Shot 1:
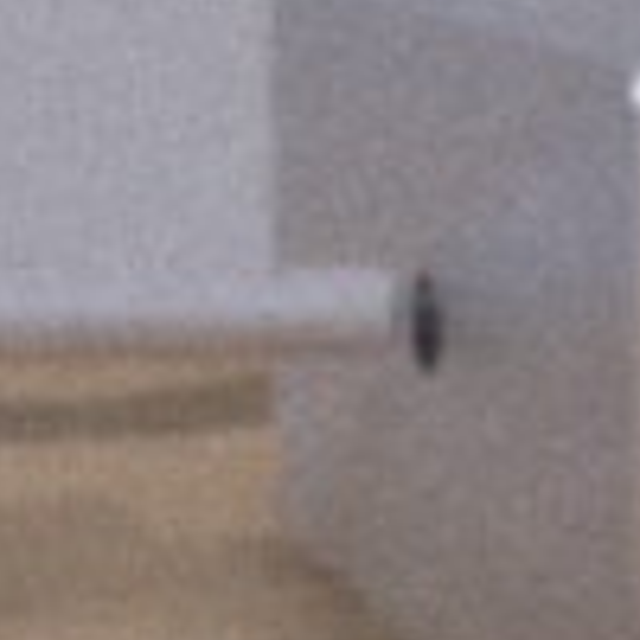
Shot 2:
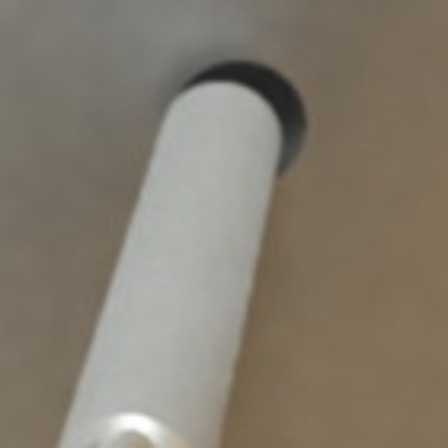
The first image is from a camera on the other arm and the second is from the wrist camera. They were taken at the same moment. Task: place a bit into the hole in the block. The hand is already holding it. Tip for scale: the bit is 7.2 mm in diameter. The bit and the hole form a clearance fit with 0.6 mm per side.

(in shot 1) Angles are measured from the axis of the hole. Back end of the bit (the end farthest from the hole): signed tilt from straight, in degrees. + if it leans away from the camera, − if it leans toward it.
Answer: 9.6°
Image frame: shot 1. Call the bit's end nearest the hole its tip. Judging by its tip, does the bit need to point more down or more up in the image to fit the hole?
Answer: up
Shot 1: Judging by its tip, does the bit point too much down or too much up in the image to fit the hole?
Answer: down
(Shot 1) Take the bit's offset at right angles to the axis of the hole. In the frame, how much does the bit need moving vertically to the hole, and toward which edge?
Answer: 1 mm, toward the bottom edge
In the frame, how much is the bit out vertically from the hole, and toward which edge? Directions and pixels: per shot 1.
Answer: 1 mm, toward the top edge
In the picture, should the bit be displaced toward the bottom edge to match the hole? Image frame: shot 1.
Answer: Yes
